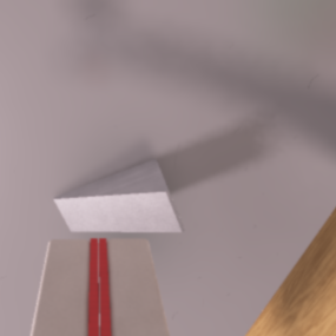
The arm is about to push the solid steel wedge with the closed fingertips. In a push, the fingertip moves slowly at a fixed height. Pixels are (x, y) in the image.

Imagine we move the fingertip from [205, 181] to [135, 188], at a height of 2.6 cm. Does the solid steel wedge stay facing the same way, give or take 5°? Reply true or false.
false
